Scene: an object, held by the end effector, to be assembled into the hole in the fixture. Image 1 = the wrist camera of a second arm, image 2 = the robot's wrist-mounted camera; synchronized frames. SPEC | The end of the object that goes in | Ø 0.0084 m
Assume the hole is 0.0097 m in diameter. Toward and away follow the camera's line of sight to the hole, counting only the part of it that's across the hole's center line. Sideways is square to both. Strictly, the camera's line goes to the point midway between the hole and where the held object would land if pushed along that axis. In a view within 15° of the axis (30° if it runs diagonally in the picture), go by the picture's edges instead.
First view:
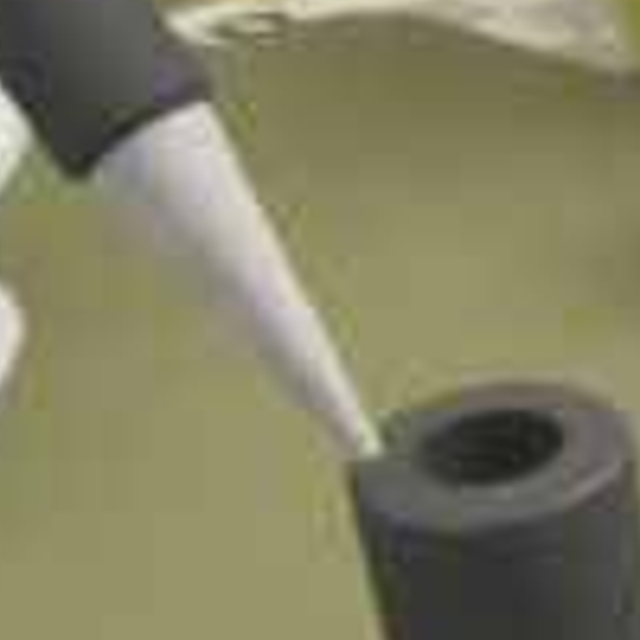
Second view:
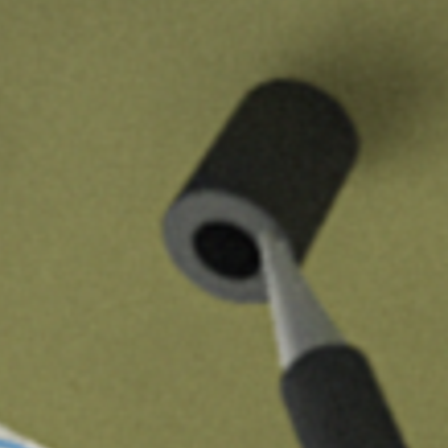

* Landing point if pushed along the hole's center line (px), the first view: [373, 467]
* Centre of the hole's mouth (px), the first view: [488, 446]
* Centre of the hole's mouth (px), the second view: [227, 250]
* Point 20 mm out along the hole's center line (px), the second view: [164, 358]
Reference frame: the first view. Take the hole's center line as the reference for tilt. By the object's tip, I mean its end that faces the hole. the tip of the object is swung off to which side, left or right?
right
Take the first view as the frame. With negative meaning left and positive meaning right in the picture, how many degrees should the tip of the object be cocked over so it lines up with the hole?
-22.9°
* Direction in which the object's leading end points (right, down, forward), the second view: [-0.37, -0.58, 0.72]
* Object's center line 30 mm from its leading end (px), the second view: [341, 417]
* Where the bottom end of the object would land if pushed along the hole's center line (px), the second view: [268, 231]
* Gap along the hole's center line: 0.6 mm
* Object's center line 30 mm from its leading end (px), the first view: [78, 44]
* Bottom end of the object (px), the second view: [266, 234]
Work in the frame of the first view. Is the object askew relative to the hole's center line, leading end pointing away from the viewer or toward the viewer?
Toward
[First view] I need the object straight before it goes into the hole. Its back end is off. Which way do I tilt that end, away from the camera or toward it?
Toward the camera.
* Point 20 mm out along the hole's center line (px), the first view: [430, 143]
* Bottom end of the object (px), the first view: [371, 458]
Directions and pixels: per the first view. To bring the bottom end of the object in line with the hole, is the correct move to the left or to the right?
Right
